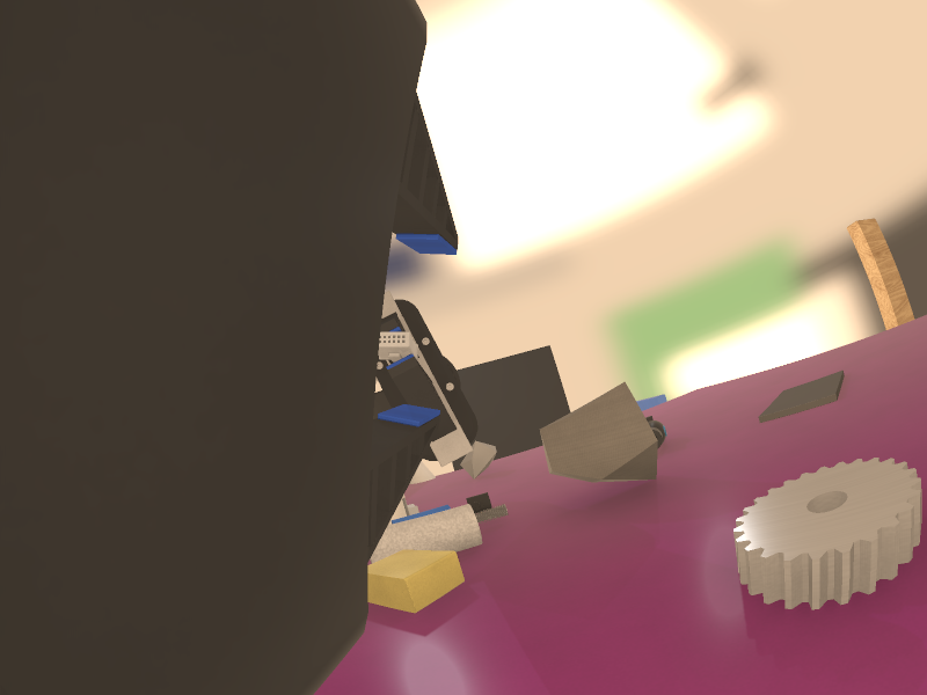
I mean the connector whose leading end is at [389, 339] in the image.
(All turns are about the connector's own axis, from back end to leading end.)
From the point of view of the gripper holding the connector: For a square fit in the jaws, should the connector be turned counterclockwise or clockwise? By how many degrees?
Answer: Clockwise, 27.9°
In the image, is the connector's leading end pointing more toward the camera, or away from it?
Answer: Toward
